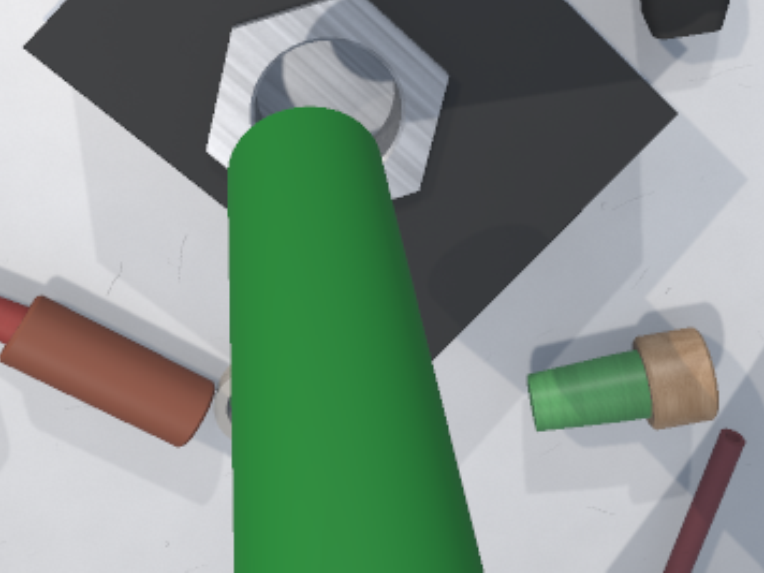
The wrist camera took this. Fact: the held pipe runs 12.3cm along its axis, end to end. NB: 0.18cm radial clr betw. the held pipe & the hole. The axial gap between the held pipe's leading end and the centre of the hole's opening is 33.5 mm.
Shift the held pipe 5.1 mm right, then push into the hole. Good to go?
No. Tilt the held pipe's tail end 2.4° left and 14.6° towards the camera, pivoting on its tip. Then make that move, and guide it straight in.

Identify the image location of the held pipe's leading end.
(305, 172)

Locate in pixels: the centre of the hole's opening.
(328, 113)

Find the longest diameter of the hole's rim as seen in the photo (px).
148 px

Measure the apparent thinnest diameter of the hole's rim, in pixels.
139 px

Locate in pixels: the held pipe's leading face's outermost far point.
(310, 232)

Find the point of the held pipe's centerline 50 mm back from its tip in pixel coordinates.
(334, 387)

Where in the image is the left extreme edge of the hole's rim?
(254, 119)

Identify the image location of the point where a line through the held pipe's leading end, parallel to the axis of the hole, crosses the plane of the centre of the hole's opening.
(303, 115)

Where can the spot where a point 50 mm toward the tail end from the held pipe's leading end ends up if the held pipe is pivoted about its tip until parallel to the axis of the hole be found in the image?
(311, 309)
